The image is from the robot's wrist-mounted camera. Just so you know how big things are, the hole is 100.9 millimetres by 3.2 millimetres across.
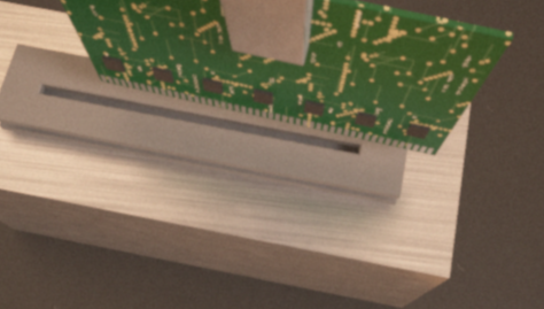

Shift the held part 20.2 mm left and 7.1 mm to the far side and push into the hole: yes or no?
No. Twist the held part 2 degrees counterclockwise, as seen from its tail end. Then make that move, and guide it straight in.
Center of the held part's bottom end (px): (265, 115)
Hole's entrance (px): (197, 118)
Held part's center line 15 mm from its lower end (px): (265, 88)
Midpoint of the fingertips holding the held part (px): (274, 32)
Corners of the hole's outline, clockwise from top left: (45, 84), (356, 143), (355, 152), (42, 93)
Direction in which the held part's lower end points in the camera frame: [-0.01, 0.30, 0.95]
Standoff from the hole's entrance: 9.4 mm
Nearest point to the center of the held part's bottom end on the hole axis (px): (193, 103)
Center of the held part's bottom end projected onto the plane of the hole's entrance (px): (266, 129)
